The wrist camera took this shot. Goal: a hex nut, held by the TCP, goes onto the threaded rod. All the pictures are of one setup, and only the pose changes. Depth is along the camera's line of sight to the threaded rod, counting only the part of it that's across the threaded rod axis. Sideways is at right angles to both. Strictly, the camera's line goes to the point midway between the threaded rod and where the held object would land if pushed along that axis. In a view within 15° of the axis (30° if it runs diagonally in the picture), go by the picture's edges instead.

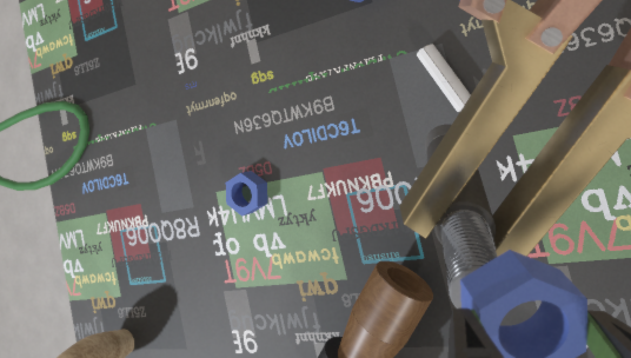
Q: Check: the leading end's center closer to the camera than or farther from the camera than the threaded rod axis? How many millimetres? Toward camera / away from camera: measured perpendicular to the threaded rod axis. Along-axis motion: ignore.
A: 4 mm closer
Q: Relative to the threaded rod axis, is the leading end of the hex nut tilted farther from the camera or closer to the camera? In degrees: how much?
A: 5.7° closer

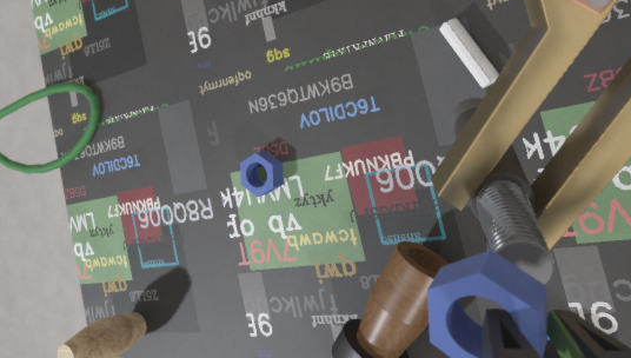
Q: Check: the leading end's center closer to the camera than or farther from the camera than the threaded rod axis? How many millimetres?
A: 3 mm farther
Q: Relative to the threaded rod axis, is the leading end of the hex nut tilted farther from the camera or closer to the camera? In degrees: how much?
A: 6.0° farther

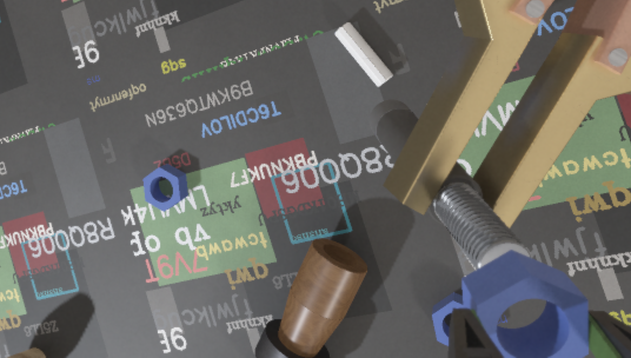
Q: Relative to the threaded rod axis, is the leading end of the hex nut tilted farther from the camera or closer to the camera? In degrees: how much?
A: 5.1° farther

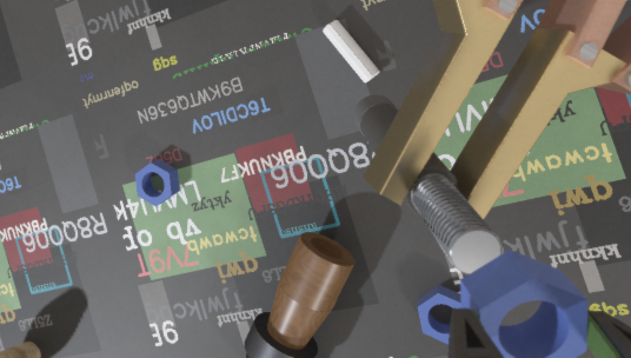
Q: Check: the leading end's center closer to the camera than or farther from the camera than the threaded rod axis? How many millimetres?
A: 0 mm
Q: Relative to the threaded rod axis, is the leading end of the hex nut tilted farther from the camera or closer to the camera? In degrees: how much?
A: 0.0°

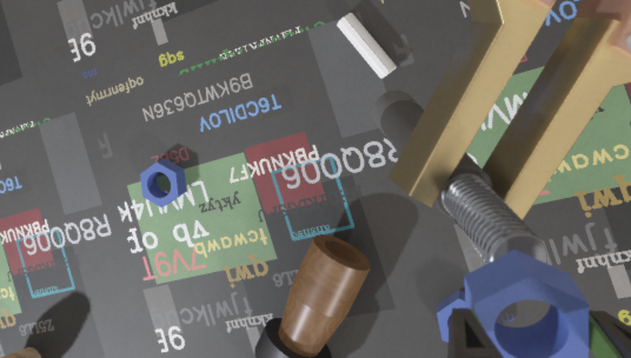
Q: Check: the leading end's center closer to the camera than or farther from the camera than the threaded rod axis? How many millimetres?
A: 2 mm farther
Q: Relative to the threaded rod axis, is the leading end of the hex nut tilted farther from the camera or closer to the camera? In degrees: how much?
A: 6.9° farther

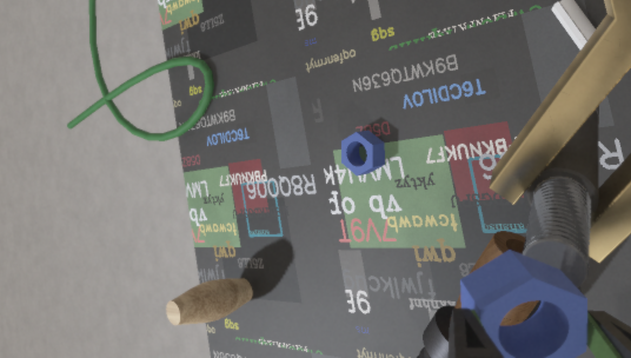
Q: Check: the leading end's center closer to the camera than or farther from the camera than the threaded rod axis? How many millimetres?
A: 7 mm farther
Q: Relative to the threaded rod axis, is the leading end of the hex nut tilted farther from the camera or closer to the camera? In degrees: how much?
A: 3.3° farther

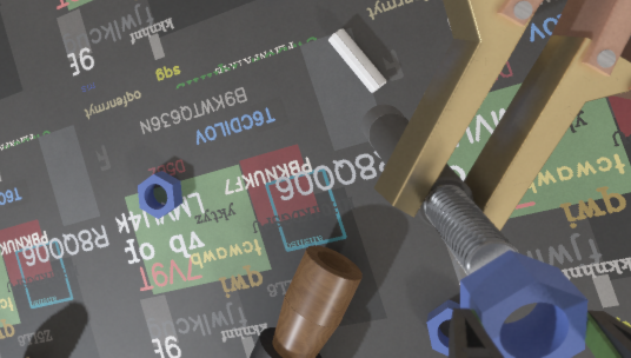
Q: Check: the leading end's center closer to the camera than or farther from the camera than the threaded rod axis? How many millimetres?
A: 2 mm closer
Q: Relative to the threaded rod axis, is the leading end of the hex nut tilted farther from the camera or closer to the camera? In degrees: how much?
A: 4.8° closer

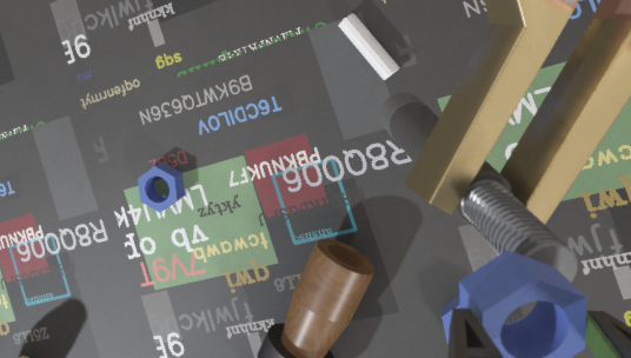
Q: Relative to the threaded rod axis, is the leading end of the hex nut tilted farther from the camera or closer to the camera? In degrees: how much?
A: 2.0° closer
